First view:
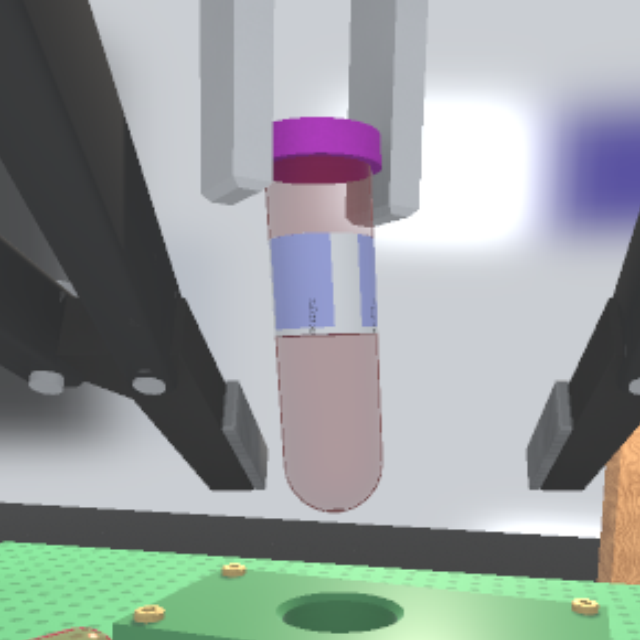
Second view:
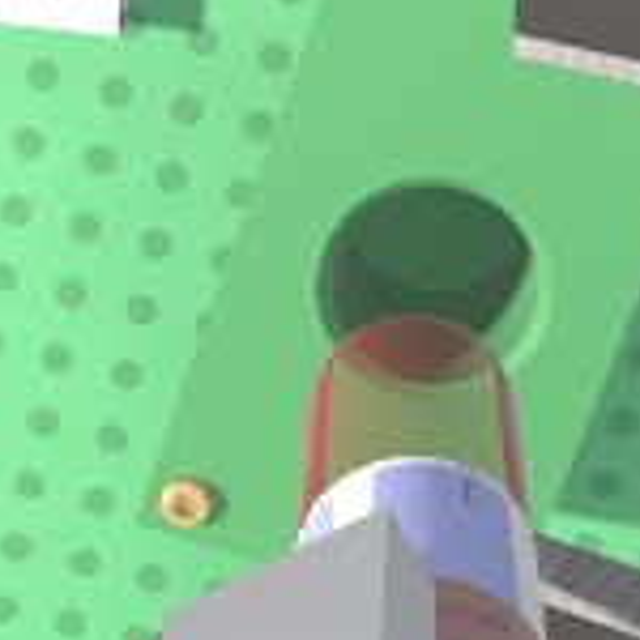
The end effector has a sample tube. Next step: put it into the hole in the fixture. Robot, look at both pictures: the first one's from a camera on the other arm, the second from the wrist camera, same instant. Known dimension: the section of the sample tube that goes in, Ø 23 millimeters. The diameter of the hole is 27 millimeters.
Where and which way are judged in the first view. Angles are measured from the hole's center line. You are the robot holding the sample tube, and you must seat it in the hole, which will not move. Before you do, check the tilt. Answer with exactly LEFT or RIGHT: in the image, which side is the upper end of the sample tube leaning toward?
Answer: LEFT

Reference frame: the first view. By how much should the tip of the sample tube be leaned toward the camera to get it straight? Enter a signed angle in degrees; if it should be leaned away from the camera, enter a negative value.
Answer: 2°

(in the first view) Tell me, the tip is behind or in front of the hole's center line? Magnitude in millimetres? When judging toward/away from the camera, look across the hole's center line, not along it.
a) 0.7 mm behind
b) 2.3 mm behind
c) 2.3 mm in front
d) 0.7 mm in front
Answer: b

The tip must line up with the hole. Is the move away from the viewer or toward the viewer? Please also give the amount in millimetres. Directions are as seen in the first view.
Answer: Toward, 2.3 mm

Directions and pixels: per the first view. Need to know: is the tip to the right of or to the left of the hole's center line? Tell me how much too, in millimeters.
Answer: Left, 1.4 mm

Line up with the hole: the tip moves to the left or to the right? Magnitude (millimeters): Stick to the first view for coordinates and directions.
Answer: Right, 1.4 mm
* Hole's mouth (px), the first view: (340, 610)
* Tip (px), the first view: (336, 510)
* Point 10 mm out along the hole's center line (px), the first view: (341, 569)
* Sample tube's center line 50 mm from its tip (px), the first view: (324, 291)
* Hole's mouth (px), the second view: (434, 290)
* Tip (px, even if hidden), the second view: (411, 372)
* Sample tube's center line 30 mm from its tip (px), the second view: (414, 507)
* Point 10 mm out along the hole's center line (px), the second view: (433, 319)
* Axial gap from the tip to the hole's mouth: 23.6 mm
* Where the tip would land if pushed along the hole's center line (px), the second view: (416, 300)
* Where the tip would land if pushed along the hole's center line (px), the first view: (334, 607)
